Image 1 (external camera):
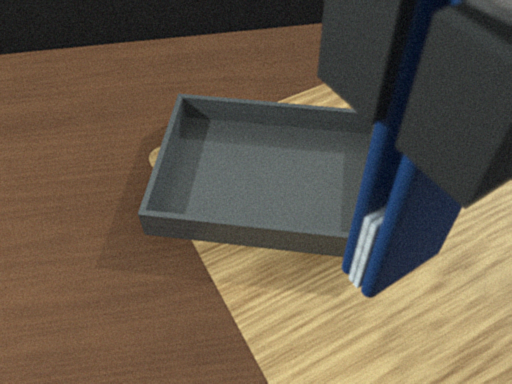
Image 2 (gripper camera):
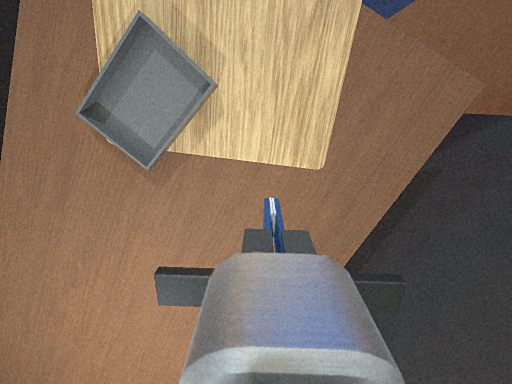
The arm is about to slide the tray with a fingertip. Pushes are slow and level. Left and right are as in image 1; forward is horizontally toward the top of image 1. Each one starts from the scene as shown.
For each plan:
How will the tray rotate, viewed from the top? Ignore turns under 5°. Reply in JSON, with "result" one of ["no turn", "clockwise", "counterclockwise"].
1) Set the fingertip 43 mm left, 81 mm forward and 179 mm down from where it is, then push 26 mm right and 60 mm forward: {"result": "counterclockwise"}
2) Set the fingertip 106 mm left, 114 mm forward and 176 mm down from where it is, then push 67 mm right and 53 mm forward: {"result": "clockwise"}
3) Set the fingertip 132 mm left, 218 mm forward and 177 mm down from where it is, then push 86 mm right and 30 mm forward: {"result": "clockwise"}
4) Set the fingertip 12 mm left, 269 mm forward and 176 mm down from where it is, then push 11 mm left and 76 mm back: {"result": "no turn"}
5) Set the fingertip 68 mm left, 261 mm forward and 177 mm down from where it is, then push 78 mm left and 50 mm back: {"result": "counterclockwise"}
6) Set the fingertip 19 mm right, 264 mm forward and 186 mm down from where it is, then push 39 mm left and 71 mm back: {"result": "no turn"}
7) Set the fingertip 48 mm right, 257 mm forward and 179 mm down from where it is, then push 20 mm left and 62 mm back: {"result": "clockwise"}
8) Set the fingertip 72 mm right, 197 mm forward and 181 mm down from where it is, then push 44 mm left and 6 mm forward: {"result": "counterclockwise"}
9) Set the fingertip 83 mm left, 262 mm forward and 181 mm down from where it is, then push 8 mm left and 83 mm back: {"result": "counterclockwise"}
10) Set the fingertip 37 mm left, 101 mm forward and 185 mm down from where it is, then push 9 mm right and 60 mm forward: {"result": "no turn"}
